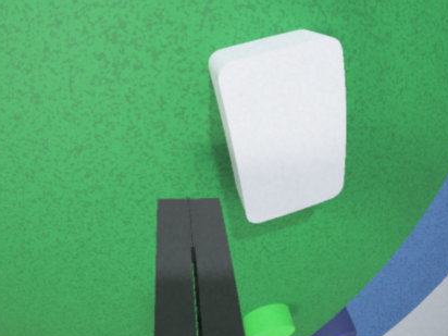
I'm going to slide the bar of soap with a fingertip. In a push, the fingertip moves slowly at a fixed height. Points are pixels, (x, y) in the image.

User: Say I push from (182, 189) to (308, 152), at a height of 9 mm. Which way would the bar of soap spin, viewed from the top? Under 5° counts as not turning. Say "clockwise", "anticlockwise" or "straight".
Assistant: anticlockwise
